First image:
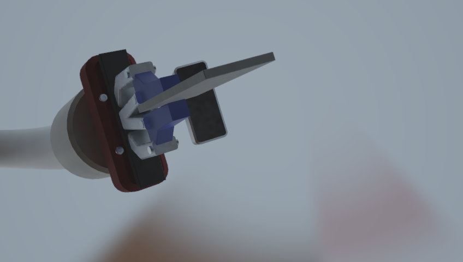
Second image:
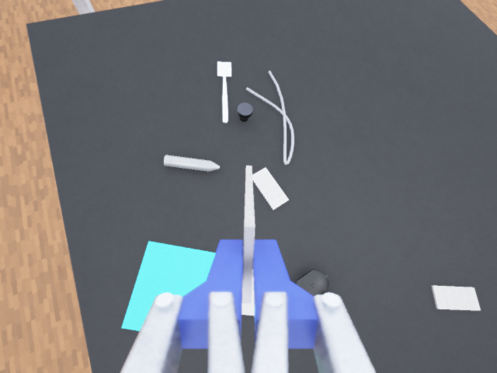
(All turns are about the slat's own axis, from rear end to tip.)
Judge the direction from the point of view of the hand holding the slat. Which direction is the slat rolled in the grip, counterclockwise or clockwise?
Clockwise
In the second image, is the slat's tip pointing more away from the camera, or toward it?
Away
